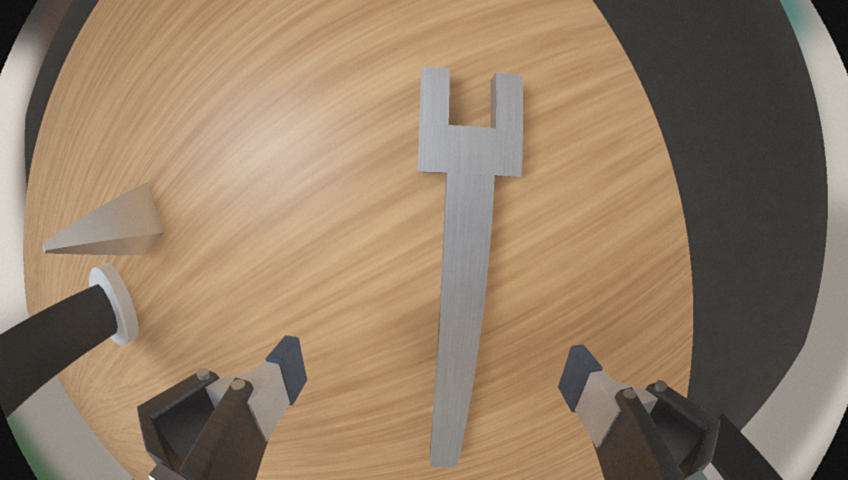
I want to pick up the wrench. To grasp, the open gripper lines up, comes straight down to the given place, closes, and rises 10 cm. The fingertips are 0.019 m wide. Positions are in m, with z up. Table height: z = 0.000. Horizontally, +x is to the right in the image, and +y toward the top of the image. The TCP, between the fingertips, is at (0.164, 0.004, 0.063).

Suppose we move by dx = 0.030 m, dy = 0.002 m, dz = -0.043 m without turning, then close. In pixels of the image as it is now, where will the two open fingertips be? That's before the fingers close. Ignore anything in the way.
(390, 311) and (580, 312)

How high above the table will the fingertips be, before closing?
0.020 m

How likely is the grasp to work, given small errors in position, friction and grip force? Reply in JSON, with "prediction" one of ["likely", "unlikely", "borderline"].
{"prediction": "unlikely"}

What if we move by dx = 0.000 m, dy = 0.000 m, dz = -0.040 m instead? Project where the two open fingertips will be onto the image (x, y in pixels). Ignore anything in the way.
(333, 314) and (533, 321)

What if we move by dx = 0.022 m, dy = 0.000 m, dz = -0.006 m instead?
(360, 356) and (601, 352)
